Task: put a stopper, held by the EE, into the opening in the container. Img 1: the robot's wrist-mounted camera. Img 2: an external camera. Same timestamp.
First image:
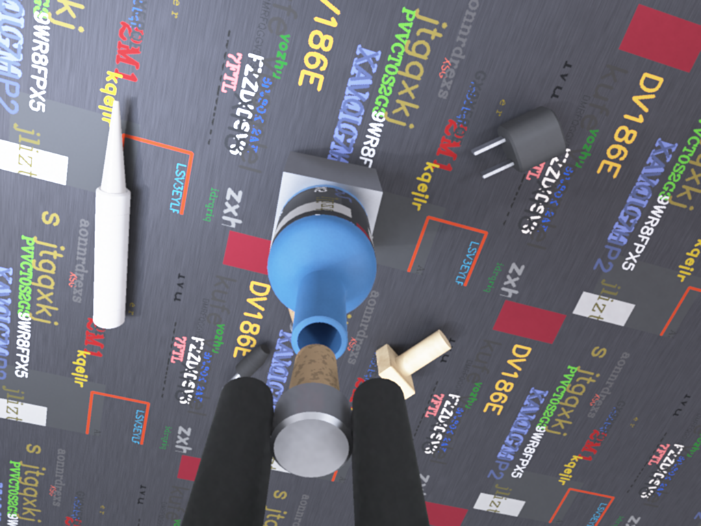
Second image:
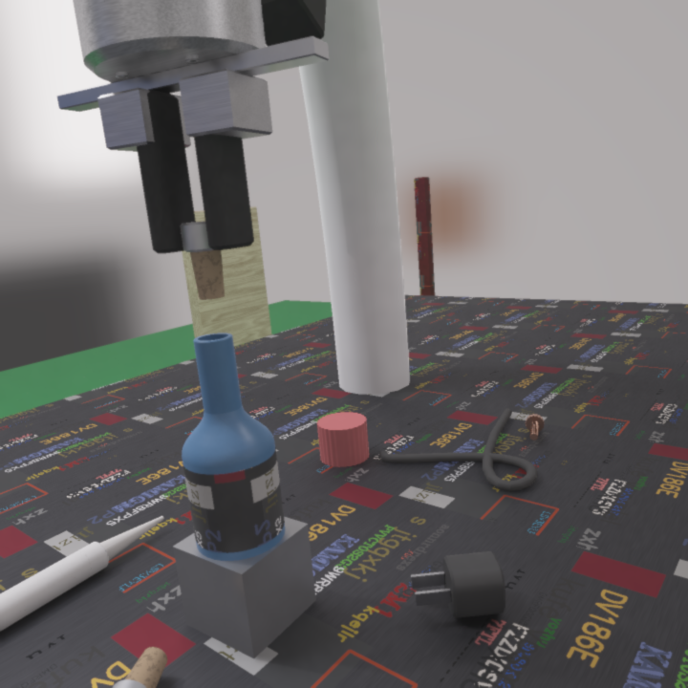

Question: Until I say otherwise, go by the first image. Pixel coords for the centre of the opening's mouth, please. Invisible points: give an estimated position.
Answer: (319, 341)

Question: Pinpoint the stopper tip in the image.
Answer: (315, 361)

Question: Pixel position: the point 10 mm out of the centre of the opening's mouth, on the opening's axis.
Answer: (318, 360)

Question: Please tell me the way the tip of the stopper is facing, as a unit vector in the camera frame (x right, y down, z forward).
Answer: [-0.03, -0.40, 0.92]

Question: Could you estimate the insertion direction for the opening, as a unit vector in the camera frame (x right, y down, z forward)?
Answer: [-0.03, -0.40, 0.91]

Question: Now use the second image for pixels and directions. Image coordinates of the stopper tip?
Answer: (212, 297)

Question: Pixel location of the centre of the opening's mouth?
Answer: (212, 337)

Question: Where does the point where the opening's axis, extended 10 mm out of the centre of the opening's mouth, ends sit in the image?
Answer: (209, 314)

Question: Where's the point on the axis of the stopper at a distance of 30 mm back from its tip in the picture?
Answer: (202, 226)

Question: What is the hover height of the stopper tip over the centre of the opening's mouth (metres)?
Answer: 0.0165 m

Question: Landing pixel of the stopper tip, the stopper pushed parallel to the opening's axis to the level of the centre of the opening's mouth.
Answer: (217, 334)

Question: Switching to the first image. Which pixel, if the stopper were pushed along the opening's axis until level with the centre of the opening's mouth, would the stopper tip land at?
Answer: (317, 329)

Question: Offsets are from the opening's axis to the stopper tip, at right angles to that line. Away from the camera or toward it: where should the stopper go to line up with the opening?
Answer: Away from it

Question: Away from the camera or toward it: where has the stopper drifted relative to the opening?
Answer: Toward it

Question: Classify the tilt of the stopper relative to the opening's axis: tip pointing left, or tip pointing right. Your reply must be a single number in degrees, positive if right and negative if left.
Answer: 0.1

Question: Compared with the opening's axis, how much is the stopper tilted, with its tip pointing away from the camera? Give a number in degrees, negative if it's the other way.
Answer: 0.1

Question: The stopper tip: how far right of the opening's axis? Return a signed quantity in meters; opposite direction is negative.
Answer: -0.0008

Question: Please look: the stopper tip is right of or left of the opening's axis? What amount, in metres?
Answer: Left, 0.0008 m

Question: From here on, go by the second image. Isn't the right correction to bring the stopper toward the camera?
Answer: Yes

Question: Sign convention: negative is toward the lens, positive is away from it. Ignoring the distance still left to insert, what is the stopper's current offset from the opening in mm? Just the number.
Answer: 3.7
